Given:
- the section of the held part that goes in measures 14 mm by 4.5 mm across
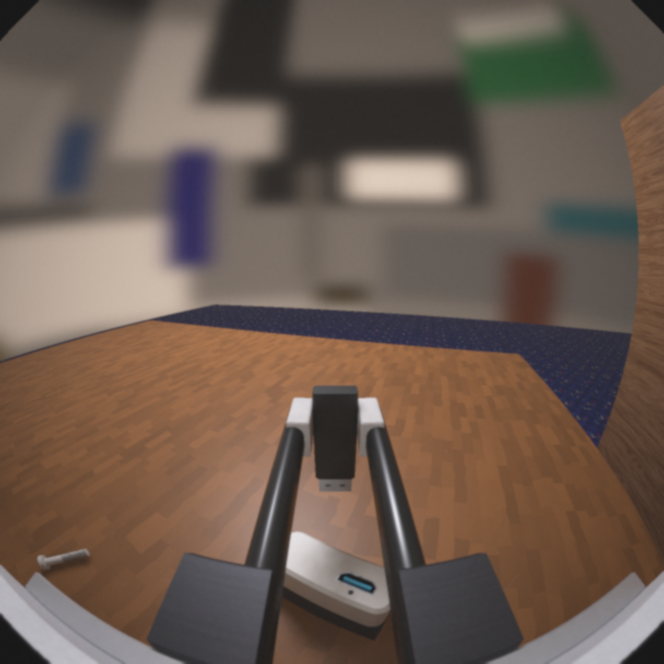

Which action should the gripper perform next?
Twist the held part 30° clockwise, as seen from its rear end. Shift the held part 10.6 mm right and 41.1 mm to the near side. Then slide it straight in.
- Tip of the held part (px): x=335, y=488
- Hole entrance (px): x=357, y=582
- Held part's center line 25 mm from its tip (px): x=335, y=445
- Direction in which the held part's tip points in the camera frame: [0.00, 0.98, 0.22]
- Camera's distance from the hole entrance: 11.6 cm
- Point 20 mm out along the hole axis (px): x=360, y=559
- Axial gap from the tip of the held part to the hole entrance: 12.9 mm
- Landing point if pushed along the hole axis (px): x=335, y=506
